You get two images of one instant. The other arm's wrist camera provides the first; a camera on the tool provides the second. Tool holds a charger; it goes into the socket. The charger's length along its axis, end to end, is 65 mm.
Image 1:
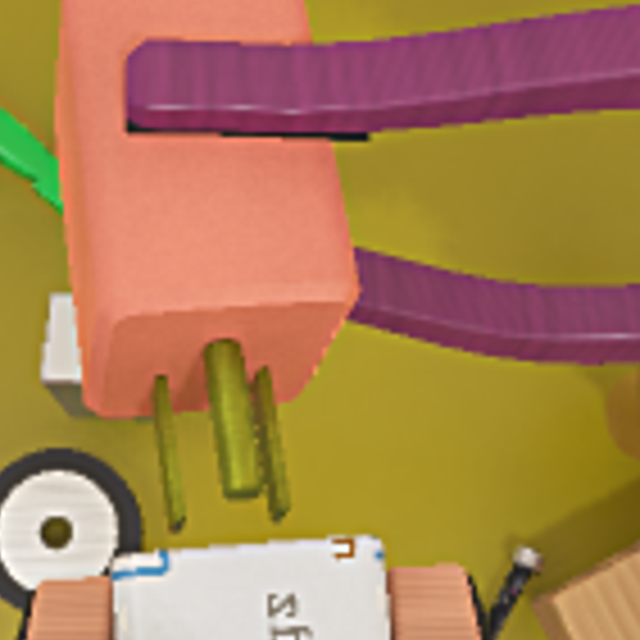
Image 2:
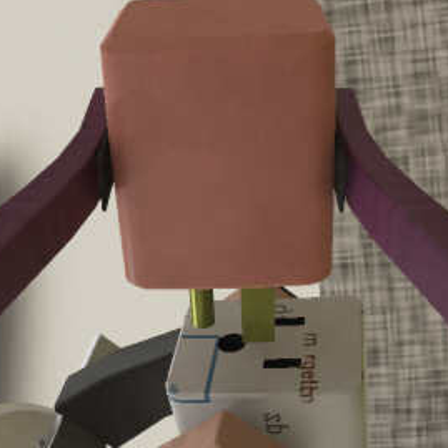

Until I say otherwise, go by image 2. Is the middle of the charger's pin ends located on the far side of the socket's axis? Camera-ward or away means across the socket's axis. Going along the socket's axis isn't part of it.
Yes

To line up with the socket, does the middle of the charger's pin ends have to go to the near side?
Yes

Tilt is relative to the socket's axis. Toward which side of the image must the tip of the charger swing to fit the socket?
Right

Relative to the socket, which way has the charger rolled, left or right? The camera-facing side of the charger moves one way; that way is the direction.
Right

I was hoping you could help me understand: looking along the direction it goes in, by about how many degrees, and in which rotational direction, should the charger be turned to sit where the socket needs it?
7.8° clockwise

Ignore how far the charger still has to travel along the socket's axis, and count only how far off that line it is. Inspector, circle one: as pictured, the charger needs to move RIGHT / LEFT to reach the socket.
Right

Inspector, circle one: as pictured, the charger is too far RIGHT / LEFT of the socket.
Left

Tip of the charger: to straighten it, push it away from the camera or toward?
Away
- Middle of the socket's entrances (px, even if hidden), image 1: [241, 563]
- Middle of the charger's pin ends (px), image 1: [236, 510]
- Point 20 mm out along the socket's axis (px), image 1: [227, 401]
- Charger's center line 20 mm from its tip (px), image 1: [213, 351]
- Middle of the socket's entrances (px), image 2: [259, 342]
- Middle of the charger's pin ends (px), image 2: [232, 322]
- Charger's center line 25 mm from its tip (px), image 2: [227, 219]
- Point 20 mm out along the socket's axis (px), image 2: [247, 268]
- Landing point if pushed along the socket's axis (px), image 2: [236, 342]
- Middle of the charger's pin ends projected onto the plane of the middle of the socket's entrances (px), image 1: [240, 558]
